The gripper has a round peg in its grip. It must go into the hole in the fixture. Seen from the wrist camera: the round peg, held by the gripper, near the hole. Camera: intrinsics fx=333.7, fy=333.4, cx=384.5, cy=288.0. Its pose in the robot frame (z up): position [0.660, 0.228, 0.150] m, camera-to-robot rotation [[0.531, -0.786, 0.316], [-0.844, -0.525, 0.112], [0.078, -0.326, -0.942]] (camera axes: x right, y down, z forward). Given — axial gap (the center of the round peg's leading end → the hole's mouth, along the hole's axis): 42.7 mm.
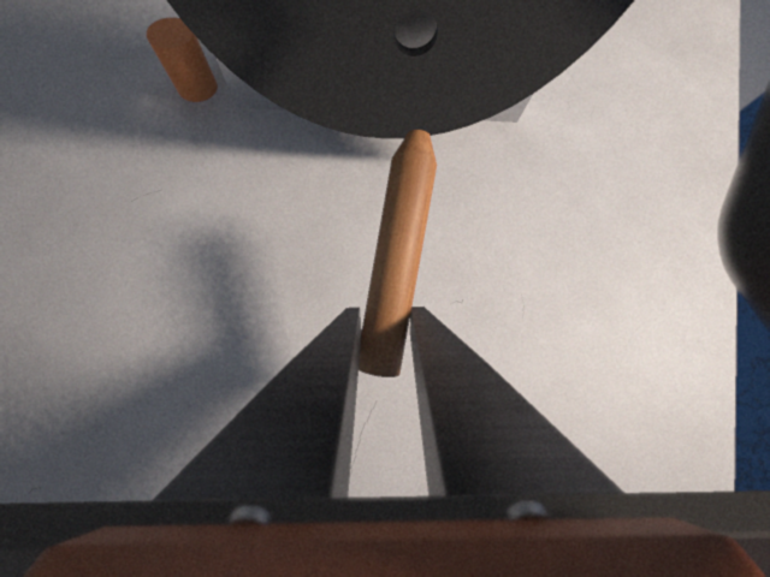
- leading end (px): (419, 135)
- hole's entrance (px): (415, 34)
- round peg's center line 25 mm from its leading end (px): (405, 212)
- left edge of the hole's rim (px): (393, 38)
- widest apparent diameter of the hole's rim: 48 px
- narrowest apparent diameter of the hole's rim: 43 px
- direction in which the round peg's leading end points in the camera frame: [0.17, -0.98, -0.02]
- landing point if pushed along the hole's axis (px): (413, 41)
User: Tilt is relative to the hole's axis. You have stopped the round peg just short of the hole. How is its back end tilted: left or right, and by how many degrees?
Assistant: Left, 13°
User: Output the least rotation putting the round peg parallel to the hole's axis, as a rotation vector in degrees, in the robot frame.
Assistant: [-11, 18, 9]
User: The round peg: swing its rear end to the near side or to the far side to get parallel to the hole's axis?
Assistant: near side
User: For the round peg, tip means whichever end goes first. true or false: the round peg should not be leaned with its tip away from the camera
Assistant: false
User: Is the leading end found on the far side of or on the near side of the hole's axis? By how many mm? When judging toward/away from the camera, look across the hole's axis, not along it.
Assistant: far side, 2.3 mm
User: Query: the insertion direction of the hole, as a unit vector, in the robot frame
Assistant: [0.84, 0.54, 0.00]
